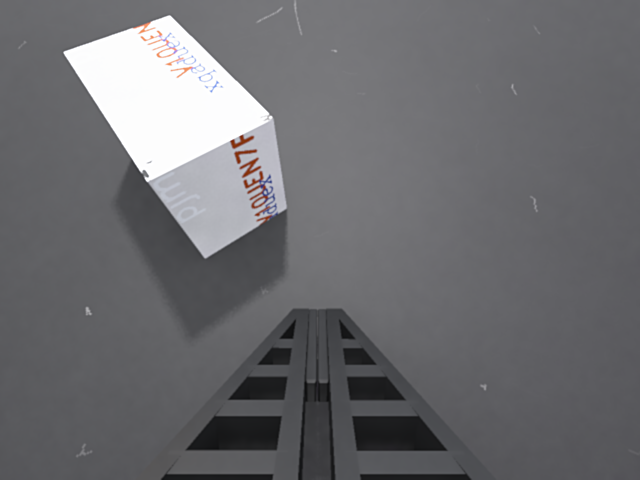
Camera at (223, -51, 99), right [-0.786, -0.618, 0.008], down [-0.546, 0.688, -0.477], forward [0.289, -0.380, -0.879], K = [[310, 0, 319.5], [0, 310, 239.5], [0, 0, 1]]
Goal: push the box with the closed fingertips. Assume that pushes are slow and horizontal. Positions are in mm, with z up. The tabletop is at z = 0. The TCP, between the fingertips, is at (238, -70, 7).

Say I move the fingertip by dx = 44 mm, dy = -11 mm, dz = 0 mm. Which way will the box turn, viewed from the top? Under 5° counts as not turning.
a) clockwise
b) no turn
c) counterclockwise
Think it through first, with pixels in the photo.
The push goes from (317, 317) to (238, 215).
In the photo, it goes mostly up.
The center of mass is at (187, 139). Projected to the push's height, it's at (201, 166).
The push's line passes through the center of mass.
Pushing up, through the center of mass, slides it with almost no turn.
Answer: b
